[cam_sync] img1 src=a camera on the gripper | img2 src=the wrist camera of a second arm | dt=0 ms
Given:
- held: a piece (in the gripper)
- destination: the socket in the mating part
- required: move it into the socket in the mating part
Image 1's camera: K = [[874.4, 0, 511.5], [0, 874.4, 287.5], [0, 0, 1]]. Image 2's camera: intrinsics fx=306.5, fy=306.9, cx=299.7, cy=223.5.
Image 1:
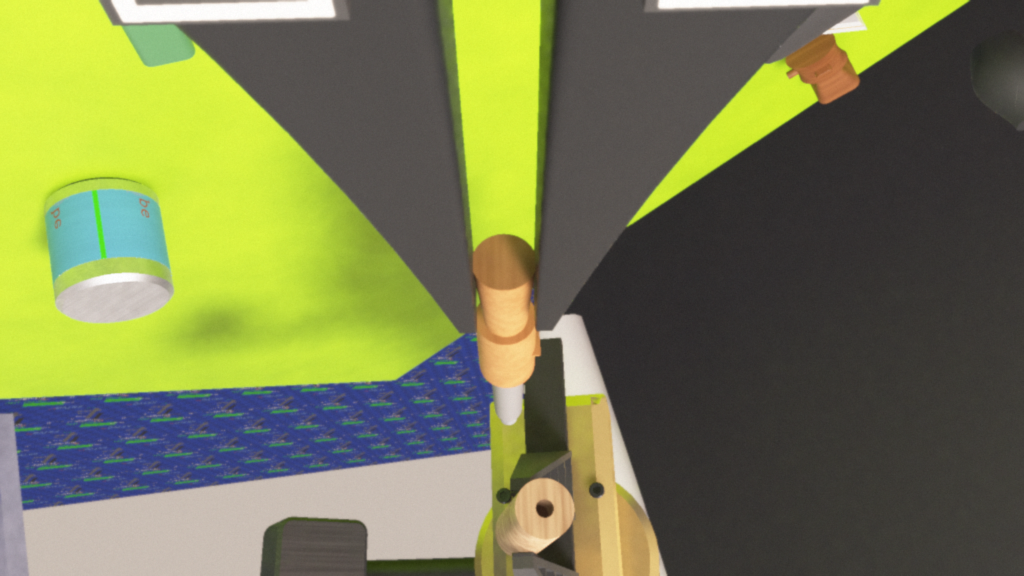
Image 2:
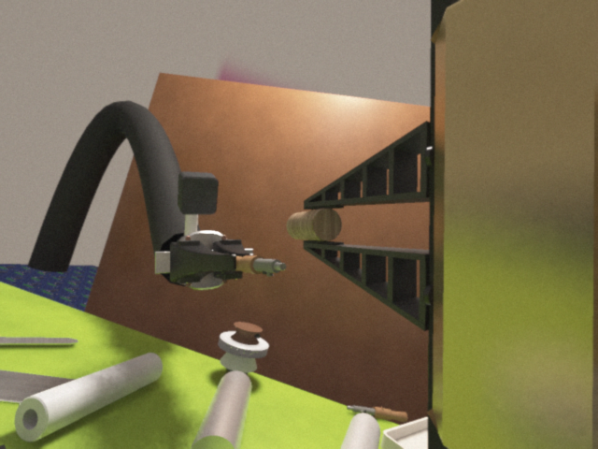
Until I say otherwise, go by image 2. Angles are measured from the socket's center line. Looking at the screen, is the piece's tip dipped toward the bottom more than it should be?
No
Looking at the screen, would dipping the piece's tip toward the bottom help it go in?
Yes
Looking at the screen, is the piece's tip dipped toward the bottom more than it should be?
No
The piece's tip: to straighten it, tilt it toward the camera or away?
Toward, by 8.5°.
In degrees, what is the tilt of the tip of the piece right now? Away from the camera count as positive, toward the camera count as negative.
+8.5°
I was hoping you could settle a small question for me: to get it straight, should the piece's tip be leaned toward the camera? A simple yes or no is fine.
Yes
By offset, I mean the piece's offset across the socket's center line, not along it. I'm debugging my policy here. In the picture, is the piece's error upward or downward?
Downward
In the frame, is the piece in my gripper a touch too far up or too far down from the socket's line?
down
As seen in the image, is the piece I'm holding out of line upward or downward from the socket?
downward
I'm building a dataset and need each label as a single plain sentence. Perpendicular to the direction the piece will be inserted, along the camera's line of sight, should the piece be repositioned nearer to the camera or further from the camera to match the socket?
It should be repositioned further from the camera.
